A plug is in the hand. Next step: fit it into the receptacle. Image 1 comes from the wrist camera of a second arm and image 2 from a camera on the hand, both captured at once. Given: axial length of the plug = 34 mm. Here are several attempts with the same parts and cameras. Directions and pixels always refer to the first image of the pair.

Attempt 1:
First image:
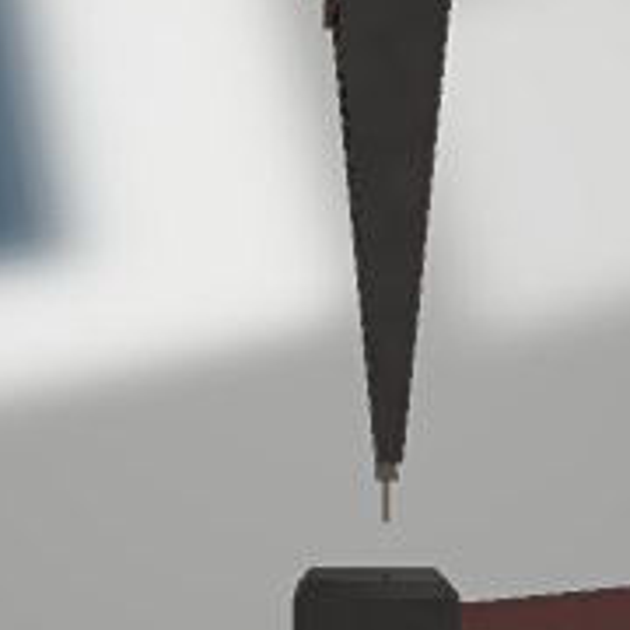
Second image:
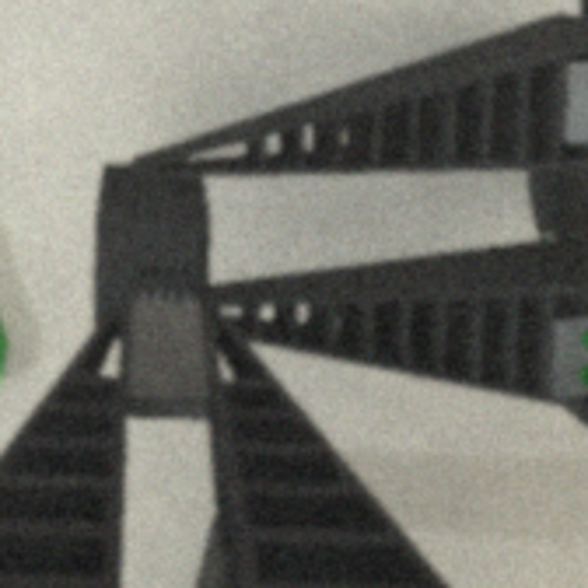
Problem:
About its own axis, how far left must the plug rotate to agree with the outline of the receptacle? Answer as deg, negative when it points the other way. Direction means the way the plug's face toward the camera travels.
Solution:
0

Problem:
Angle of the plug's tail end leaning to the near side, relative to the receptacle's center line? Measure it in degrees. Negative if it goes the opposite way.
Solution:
0

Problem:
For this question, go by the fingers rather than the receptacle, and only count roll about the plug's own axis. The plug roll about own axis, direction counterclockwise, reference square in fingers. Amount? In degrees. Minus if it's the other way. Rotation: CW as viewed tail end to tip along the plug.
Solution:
0

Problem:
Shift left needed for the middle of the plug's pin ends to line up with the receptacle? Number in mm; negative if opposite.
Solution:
0.0

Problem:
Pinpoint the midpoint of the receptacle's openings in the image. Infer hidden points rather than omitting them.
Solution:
(385, 575)

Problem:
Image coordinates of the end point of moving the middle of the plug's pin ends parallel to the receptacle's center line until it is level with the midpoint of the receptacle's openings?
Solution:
(385, 575)

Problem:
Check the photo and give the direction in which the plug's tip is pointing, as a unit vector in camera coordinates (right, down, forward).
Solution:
[-0.01, 0.97, -0.23]

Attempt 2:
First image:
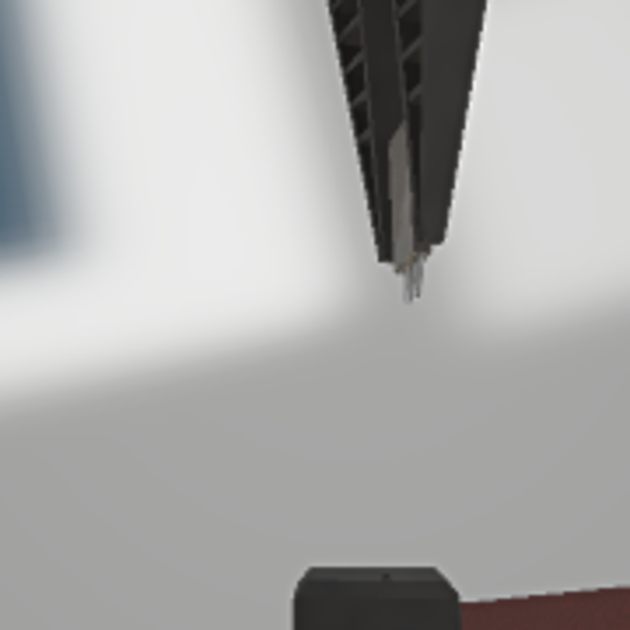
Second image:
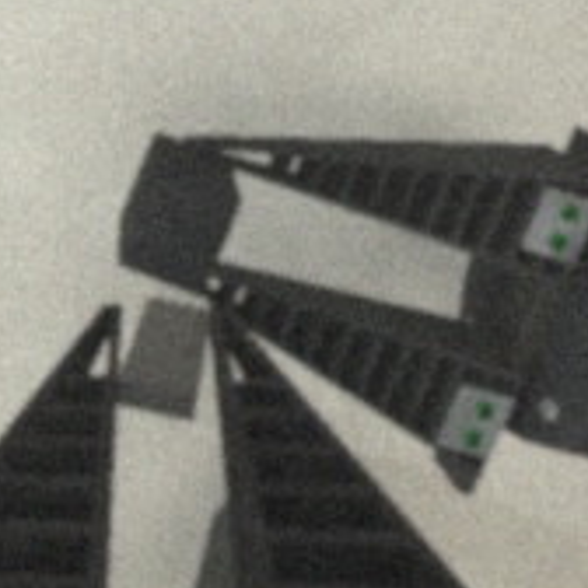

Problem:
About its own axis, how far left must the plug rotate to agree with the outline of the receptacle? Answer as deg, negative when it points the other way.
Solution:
15

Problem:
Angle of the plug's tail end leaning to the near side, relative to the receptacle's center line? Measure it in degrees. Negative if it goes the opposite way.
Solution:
-9

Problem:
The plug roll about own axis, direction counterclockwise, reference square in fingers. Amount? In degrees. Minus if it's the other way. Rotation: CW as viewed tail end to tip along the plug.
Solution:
-6

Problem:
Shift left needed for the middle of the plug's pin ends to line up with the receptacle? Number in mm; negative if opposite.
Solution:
5.1

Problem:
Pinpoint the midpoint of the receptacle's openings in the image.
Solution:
(385, 575)

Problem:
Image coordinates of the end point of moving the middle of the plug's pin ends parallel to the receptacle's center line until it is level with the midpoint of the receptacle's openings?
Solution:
(416, 570)

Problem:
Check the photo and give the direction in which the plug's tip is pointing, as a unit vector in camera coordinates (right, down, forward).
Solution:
[0.02, 0.93, -0.37]

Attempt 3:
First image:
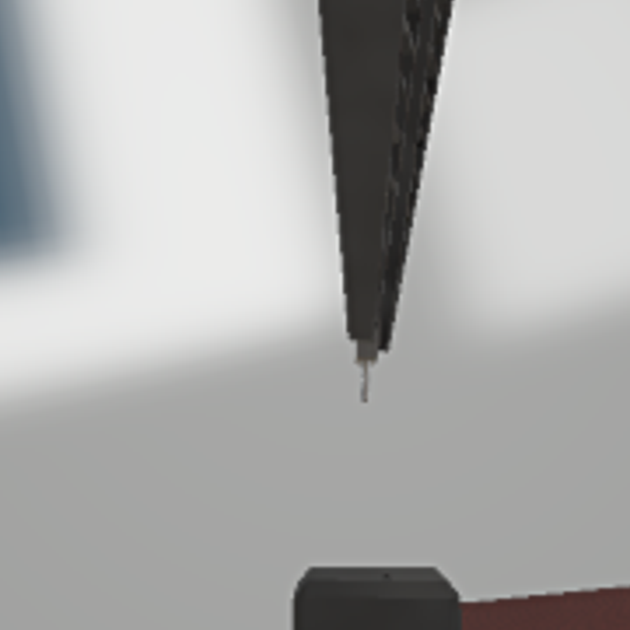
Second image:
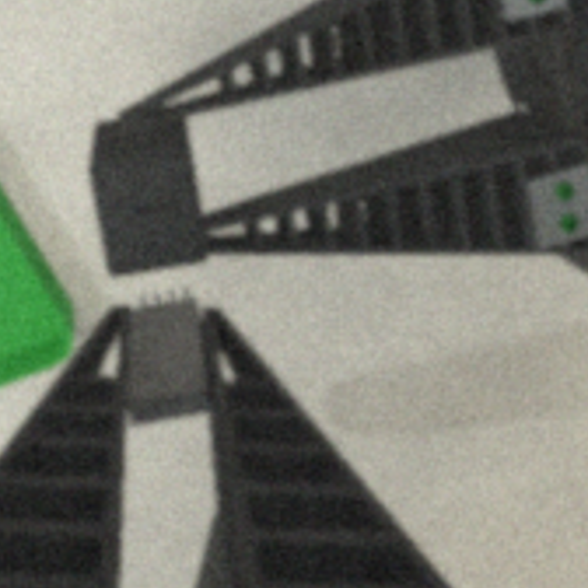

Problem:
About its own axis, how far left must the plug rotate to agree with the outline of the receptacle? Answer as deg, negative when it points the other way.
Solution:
1

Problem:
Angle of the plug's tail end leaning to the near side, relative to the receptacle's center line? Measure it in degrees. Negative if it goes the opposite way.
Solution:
0

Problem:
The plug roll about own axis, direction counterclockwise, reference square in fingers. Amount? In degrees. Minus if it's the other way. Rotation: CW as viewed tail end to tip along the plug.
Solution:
12

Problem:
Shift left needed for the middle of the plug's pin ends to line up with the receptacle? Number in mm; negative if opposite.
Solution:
-3.6

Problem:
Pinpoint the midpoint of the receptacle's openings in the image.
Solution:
(385, 575)

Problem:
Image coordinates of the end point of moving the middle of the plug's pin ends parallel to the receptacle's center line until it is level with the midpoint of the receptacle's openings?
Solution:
(363, 575)

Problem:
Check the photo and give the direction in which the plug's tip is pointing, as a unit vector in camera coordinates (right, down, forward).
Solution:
[-0.05, 0.97, -0.23]

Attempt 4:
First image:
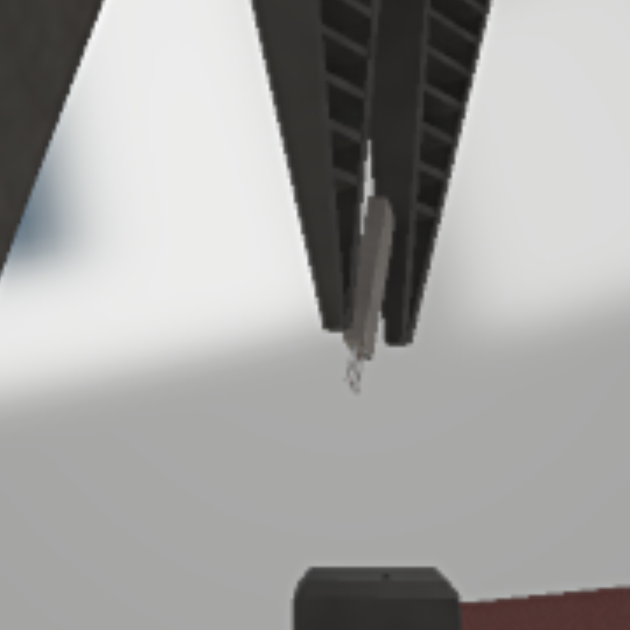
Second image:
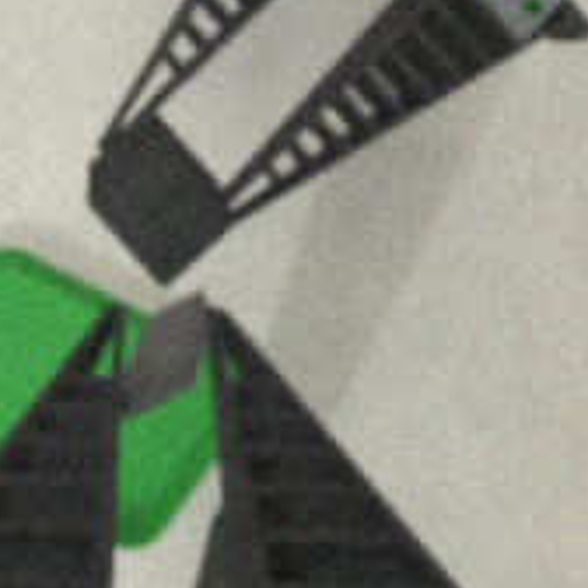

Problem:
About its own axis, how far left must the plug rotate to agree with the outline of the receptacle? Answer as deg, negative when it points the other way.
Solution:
-11

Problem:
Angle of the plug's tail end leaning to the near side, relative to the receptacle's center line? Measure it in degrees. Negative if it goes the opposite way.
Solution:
-8

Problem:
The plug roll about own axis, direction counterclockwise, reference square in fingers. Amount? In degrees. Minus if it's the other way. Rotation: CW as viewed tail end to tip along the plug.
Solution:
32

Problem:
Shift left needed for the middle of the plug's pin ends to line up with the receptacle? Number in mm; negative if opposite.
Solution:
-5.8

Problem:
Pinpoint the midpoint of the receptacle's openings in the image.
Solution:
(385, 575)

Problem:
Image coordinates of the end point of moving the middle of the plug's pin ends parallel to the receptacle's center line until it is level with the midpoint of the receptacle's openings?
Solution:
(350, 571)

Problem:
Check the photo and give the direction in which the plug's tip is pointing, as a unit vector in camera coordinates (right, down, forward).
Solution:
[-0.17, 0.92, -0.36]

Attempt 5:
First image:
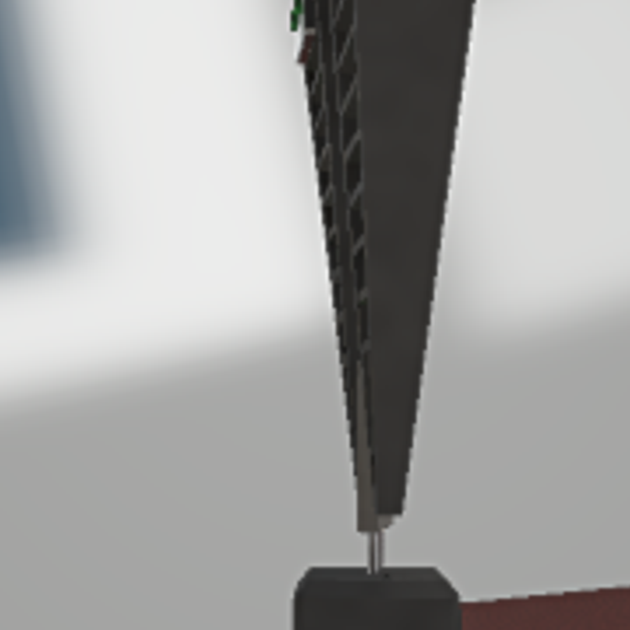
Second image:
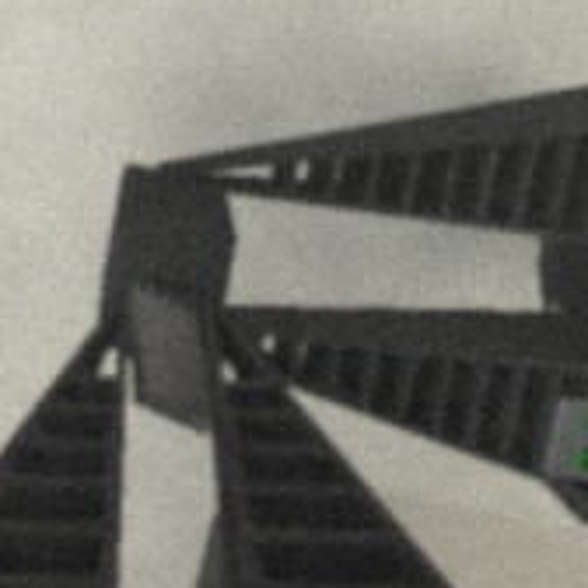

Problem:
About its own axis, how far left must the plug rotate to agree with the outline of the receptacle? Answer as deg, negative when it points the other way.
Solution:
-16

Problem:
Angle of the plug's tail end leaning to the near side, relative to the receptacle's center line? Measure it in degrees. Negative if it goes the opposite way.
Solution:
3

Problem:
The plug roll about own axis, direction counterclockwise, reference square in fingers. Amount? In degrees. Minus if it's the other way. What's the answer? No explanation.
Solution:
-25

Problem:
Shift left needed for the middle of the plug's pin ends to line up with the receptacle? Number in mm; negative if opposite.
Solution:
-1.6

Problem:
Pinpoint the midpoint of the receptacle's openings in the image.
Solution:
(385, 575)

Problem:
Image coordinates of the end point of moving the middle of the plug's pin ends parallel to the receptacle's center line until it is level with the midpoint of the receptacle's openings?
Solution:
(375, 572)

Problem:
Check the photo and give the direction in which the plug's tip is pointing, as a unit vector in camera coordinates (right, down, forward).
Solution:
[-0.01, 0.99, -0.17]
